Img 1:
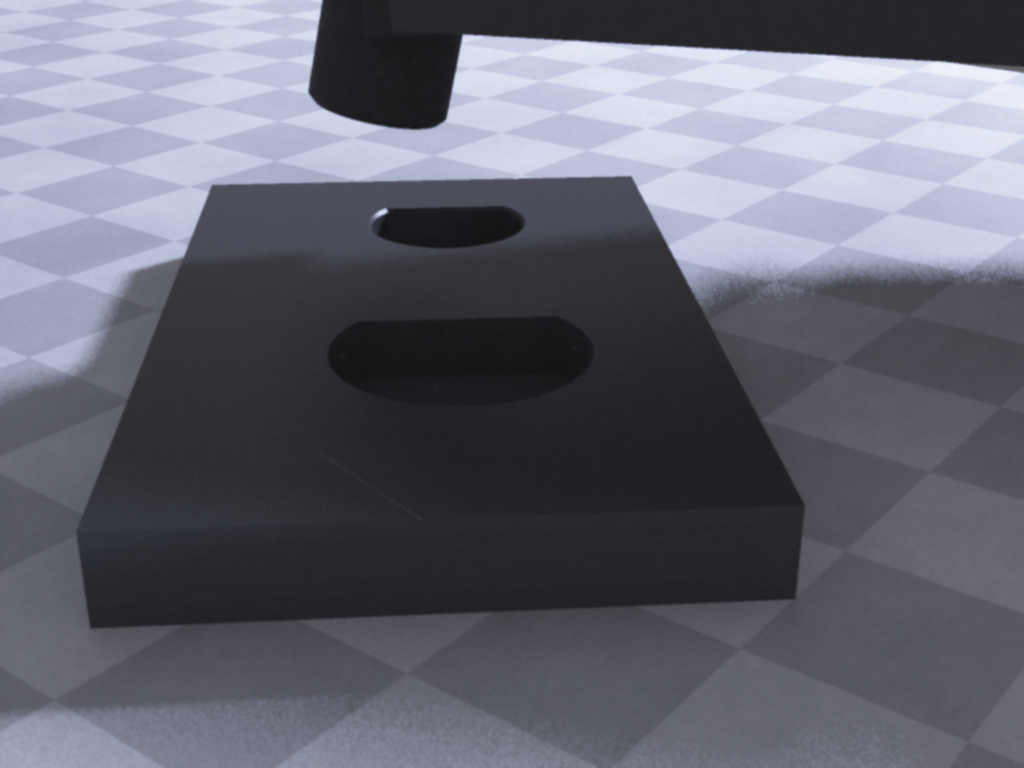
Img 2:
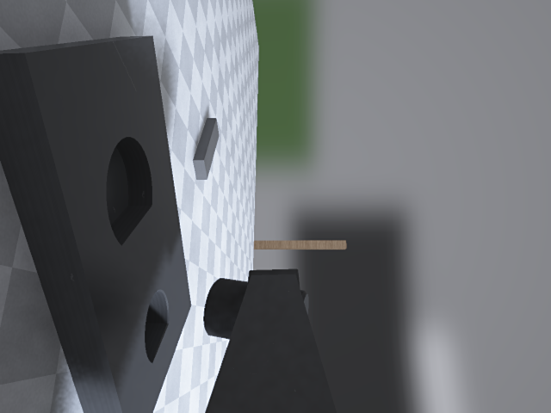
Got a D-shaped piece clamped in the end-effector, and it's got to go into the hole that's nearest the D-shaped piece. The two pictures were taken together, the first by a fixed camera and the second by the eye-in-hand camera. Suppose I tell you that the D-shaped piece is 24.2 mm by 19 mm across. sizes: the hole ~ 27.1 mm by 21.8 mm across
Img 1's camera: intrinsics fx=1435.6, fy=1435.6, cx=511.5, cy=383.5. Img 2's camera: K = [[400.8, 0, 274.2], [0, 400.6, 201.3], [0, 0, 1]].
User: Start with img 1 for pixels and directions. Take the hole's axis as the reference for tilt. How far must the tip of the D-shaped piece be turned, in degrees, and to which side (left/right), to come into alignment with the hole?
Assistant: 12 degrees, right

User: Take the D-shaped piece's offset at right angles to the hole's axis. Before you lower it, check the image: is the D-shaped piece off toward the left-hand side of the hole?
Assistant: Yes

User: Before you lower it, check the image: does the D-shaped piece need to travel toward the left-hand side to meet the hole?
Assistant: No
